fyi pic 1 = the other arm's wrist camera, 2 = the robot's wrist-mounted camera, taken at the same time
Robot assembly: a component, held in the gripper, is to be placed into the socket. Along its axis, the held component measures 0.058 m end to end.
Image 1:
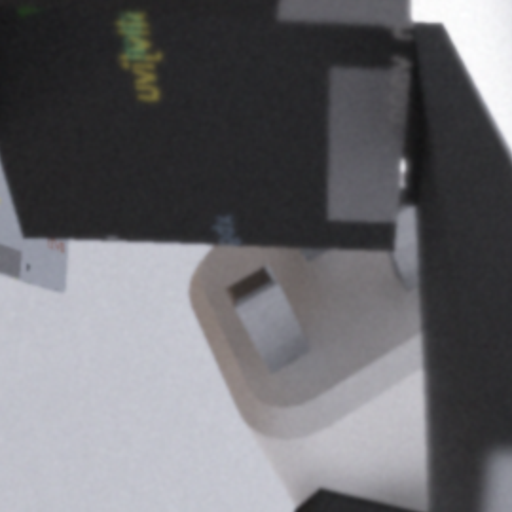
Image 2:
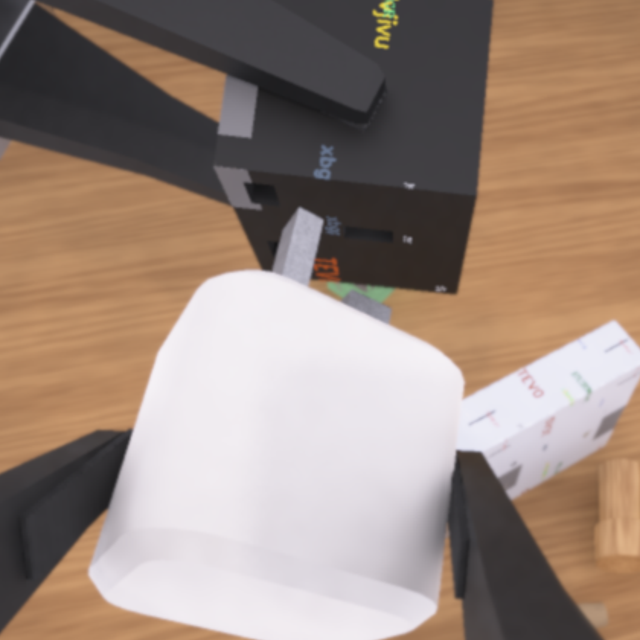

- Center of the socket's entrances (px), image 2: (326, 230)
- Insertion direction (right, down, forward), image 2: [0.08, -0.99, 0.14]
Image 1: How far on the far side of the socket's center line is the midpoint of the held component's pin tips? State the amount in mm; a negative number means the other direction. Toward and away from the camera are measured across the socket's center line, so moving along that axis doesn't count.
1.4
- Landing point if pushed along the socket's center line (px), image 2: (335, 217)
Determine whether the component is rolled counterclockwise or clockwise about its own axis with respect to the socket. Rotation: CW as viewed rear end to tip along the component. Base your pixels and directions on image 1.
Clockwise
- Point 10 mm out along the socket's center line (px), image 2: (320, 283)
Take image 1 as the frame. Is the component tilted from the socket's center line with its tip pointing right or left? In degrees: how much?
16° left
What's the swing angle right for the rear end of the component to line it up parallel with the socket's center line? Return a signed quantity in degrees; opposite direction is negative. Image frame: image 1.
-16
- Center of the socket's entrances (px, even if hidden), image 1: (254, 151)
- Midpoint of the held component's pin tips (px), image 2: (328, 283)
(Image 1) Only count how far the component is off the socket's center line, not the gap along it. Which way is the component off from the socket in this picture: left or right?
right
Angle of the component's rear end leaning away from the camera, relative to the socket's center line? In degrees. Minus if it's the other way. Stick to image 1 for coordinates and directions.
-5
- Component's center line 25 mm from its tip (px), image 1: (345, 310)
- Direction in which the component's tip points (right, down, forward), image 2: [0.11, -0.90, 0.42]
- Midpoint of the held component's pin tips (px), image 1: (297, 201)
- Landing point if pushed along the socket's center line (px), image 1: (296, 141)
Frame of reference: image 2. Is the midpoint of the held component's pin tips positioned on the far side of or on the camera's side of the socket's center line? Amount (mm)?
5.6 mm to the camera's side
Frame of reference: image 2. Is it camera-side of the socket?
Yes.
